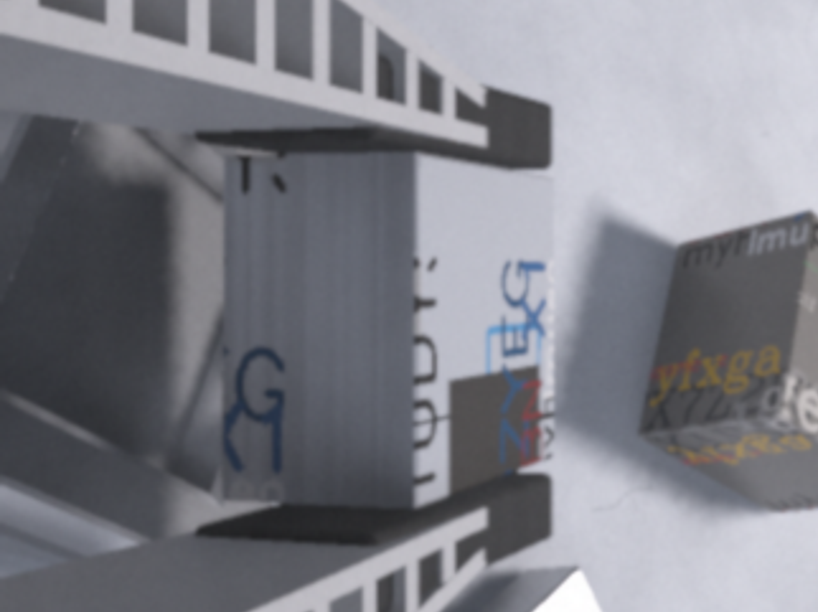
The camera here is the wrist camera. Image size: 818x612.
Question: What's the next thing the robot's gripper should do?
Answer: Tilt the grasped part's rear end 4° towards the camera, pivoting on its leading end. Turn it 28° clockwise, as seen from its rear end. Shift the grasped part 0.004 m up in the image and 0.002 m towards the camera. Then guide it straight in.
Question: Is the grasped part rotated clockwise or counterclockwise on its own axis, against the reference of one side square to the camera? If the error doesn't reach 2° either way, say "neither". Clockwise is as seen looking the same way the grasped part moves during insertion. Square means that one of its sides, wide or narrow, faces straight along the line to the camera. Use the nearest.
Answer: Counterclockwise
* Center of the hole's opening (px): (172, 288)
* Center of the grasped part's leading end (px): (318, 321)
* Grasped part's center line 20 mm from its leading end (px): (475, 323)
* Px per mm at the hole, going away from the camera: 6.0
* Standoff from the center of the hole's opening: 0.019 m
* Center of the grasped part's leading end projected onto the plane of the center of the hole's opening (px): (183, 320)
